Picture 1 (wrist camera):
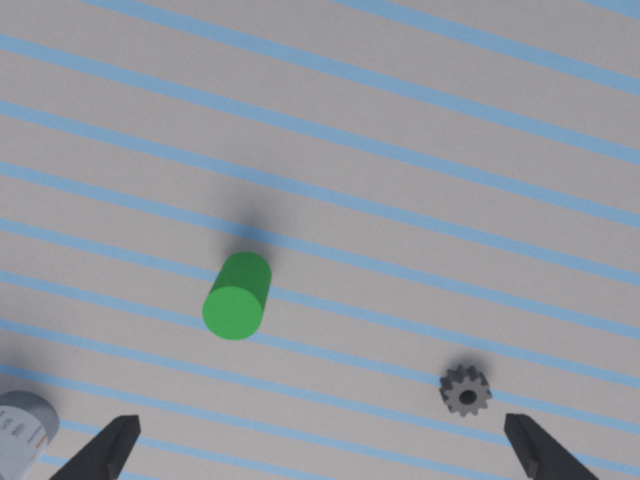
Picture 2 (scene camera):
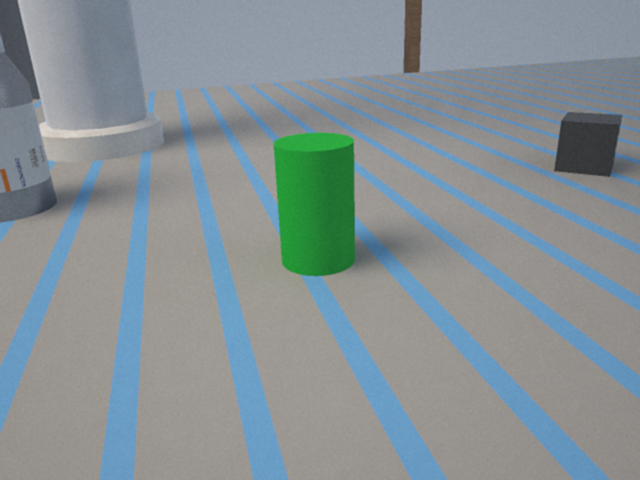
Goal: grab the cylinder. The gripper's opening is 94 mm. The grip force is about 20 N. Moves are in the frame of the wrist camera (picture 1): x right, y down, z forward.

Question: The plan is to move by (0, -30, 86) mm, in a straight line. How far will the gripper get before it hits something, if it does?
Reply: All the way

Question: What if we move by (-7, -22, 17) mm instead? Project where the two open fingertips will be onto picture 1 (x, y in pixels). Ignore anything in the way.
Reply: (138, 326) and (456, 324)

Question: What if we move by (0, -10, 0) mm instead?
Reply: (140, 384) and (503, 383)

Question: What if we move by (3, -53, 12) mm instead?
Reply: (166, 219) and (496, 217)
